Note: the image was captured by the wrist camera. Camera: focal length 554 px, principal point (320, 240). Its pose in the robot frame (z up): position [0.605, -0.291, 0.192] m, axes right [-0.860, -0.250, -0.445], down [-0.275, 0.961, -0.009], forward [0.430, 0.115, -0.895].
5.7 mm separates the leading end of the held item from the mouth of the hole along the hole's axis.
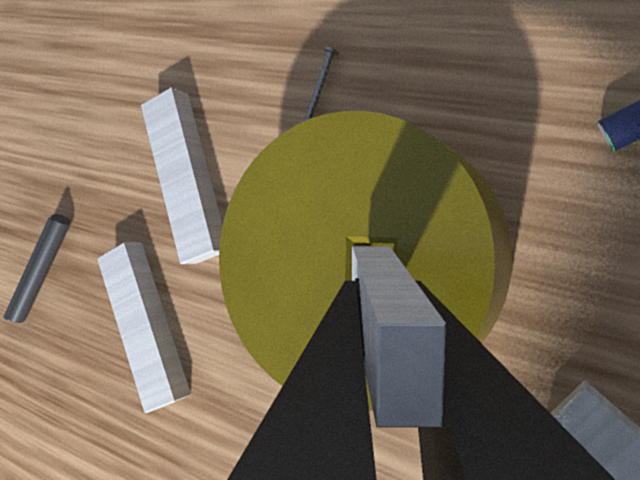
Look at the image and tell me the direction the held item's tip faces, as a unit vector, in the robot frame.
[0.47, -0.04, -0.88]
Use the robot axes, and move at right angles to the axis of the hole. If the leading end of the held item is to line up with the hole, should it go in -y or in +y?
+y
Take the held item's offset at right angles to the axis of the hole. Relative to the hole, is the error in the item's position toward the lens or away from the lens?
Toward the lens
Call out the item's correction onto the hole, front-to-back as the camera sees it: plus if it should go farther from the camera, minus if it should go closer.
+2.2 mm
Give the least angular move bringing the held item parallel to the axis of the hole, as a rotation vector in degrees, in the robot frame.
[2, 28, 0]
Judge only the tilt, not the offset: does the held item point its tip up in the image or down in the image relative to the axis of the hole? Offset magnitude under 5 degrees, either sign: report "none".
Up
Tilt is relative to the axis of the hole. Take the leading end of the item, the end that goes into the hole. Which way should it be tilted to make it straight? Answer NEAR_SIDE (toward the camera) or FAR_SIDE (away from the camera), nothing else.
NEAR_SIDE
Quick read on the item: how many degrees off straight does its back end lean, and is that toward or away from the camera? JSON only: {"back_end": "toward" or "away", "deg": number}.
{"back_end": "toward", "deg": 25}
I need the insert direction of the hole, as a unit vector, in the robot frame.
[0.00, 0.00, -1.00]
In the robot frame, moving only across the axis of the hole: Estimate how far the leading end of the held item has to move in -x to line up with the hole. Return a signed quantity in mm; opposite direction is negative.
-2.1
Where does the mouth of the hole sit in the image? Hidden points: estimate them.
(370, 276)
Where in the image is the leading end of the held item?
(370, 276)
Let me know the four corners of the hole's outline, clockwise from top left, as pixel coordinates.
(351, 242), (391, 243), (389, 311), (349, 307)
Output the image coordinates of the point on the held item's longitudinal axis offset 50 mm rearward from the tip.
(392, 331)
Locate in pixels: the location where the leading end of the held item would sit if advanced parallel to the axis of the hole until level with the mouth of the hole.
(377, 275)
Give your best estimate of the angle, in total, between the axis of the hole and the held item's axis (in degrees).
28 degrees
